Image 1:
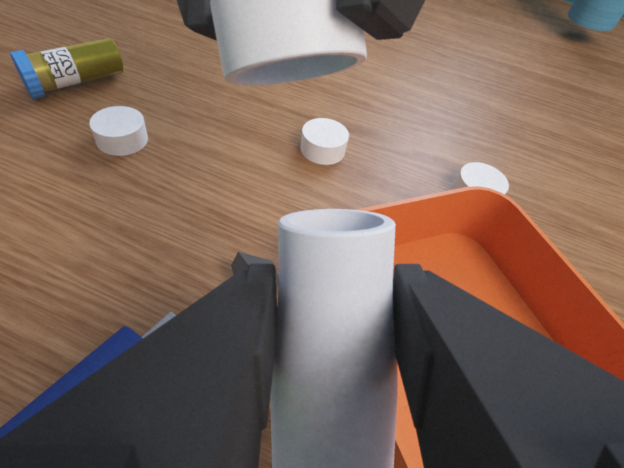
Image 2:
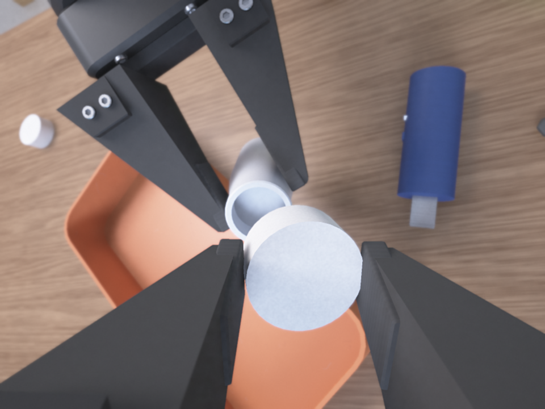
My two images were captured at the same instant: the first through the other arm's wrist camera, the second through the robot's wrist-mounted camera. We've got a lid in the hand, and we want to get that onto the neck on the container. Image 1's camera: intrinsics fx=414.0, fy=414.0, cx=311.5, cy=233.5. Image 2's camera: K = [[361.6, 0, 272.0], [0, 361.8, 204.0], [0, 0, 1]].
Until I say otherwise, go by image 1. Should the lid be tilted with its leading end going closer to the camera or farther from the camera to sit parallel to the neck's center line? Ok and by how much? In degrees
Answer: 2° farther
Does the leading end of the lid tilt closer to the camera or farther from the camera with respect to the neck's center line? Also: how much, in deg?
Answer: 2° closer
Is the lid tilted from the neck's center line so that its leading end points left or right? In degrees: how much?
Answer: 9° right
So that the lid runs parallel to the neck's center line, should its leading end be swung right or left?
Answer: Left
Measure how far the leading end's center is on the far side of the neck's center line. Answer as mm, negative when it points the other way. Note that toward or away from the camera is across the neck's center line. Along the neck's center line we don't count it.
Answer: +7.1
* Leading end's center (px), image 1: [295, 71]
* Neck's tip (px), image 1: [336, 219]
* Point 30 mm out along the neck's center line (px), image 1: [338, 78]
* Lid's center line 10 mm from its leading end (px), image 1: [288, 23]
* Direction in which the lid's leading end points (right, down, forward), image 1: [0.15, 0.97, 0.21]
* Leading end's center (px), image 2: [293, 255]
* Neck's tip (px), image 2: [259, 213]
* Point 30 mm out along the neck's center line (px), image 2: [256, 247]
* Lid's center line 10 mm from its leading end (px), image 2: [301, 269]
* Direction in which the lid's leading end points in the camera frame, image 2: [-0.16, -0.28, 0.95]
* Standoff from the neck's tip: 32.3 mm
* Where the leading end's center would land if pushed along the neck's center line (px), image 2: [288, 217]
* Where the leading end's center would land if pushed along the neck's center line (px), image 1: [297, 213]
